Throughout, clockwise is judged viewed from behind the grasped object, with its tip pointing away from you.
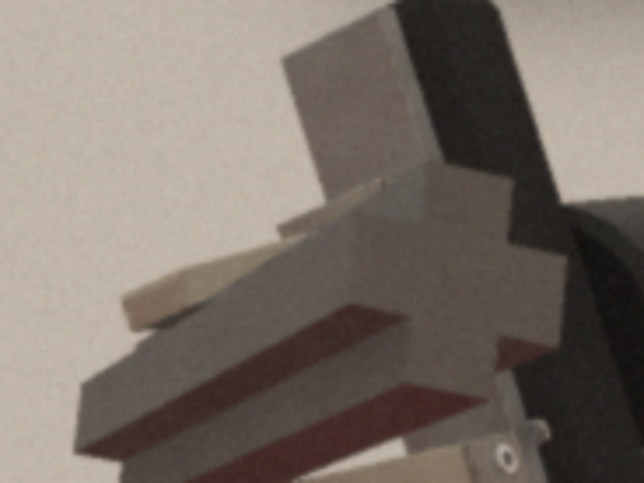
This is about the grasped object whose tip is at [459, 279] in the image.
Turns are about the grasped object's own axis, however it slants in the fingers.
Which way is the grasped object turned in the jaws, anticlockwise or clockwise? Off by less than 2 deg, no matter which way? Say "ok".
anticlockwise
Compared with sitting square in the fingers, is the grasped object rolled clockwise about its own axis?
no
